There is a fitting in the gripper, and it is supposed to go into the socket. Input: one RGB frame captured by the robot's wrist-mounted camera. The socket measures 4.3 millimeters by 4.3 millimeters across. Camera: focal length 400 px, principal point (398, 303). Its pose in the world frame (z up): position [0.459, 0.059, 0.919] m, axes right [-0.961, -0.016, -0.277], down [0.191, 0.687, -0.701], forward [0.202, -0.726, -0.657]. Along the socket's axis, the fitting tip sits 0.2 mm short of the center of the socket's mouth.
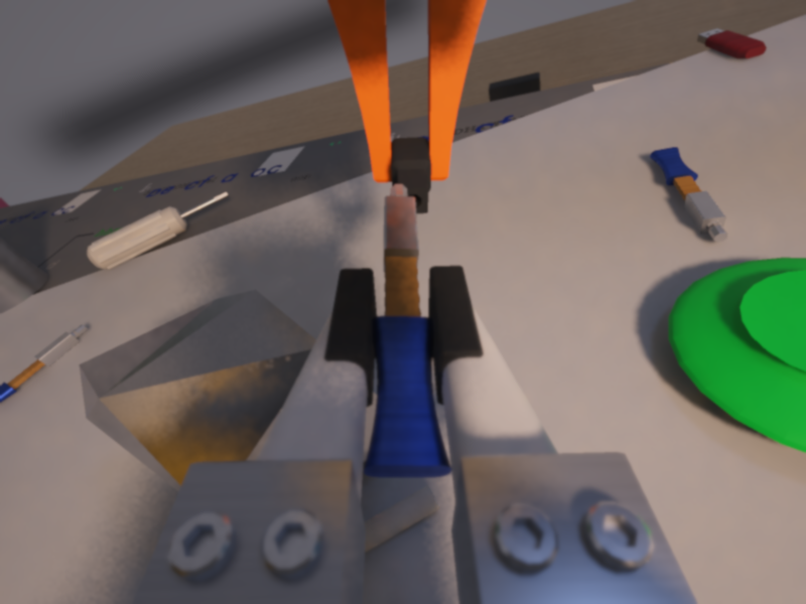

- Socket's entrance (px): (413, 201)
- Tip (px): (398, 191)
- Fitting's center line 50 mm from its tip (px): (404, 359)
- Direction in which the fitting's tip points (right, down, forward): [-0.02, -0.74, 0.67]
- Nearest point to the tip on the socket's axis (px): (413, 202)
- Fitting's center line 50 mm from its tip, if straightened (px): (404, 366)
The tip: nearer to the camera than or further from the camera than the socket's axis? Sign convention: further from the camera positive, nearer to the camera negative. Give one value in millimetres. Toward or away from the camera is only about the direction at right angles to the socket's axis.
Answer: -3.6
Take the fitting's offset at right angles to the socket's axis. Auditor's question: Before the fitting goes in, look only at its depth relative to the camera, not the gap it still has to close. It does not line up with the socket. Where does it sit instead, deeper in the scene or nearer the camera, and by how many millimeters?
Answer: Nearer the camera, 3.6 mm
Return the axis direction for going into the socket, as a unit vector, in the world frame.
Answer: [0.00, -0.99, 0.13]
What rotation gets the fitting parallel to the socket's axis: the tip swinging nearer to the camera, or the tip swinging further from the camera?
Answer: Nearer
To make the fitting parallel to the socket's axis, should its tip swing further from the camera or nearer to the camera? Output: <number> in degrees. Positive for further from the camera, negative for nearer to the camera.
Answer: -2
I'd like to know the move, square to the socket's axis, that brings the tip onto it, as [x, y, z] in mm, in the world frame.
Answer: [-2.7, -0.6, -4.3]
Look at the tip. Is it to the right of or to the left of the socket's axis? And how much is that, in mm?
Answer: Left, 3.5 mm
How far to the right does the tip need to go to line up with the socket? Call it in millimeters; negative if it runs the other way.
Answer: 3.5
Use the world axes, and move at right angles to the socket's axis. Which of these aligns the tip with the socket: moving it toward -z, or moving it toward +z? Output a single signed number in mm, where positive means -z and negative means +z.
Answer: 4.3
